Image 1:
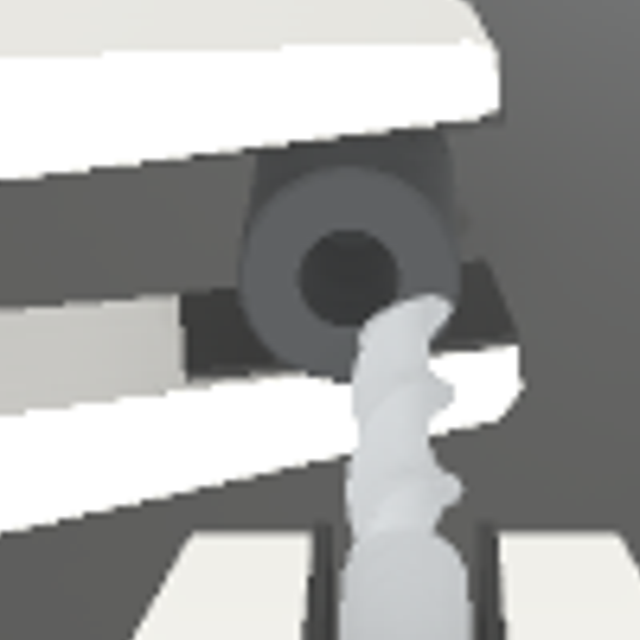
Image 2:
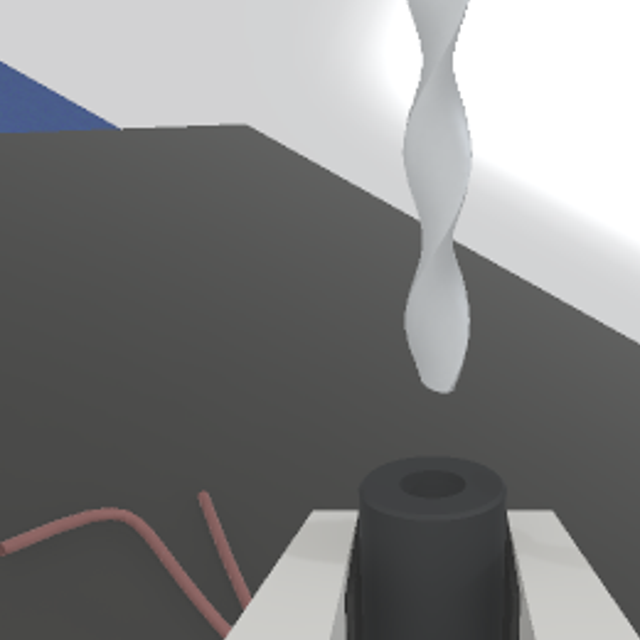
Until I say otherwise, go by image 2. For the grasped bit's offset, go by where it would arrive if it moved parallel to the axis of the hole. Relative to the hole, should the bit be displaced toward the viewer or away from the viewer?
Toward the viewer

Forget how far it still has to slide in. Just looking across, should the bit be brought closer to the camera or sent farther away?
closer

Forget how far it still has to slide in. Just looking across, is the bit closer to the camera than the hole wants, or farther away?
farther away
